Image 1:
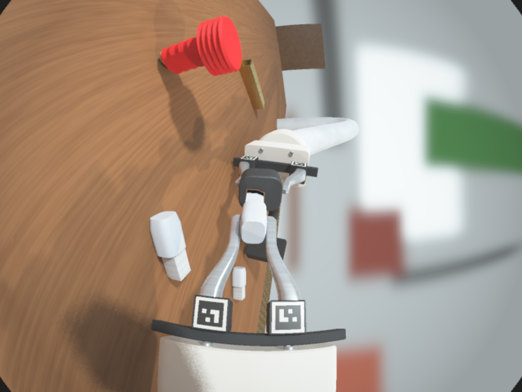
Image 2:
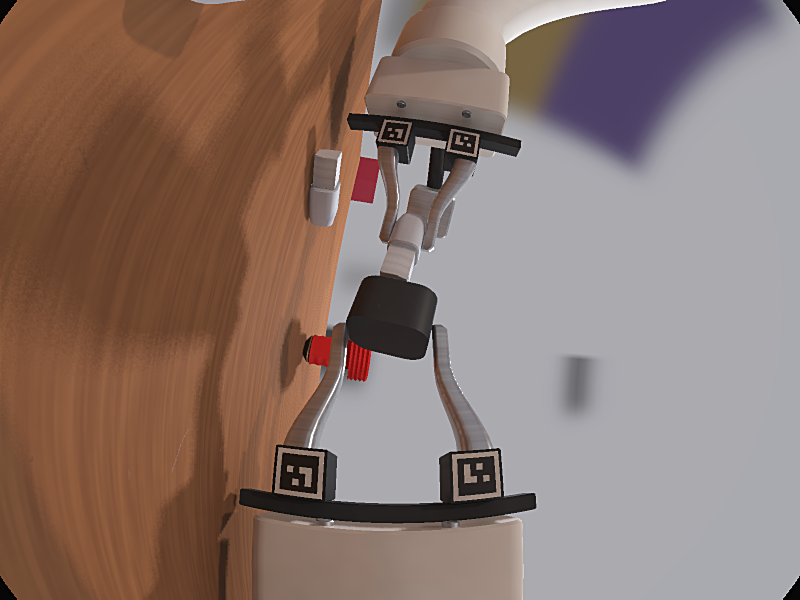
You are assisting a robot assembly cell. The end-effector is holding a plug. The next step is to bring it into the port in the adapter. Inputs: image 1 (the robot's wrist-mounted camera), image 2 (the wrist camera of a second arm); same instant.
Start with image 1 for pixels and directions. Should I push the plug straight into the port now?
Yes. It's lined up and straight, so guide it straight in.
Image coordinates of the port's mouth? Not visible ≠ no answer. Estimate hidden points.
(255, 198)
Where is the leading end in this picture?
(254, 201)
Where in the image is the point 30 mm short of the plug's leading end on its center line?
(253, 223)
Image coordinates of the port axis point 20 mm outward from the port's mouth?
(254, 211)
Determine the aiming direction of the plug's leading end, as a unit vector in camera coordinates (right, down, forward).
[0.00, -0.41, 0.91]
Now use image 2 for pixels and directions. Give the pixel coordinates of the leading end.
(393, 283)
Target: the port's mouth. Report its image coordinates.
(390, 292)
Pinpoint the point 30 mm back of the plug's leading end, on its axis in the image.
(408, 237)
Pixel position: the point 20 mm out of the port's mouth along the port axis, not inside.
(401, 258)
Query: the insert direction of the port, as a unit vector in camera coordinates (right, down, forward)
[-0.24, 0.79, -0.56]
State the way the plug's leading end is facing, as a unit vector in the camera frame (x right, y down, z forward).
[-0.23, 0.79, -0.56]
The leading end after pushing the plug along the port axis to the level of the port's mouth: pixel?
(390, 293)
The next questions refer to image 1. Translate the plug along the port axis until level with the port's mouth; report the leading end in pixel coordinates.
(254, 198)
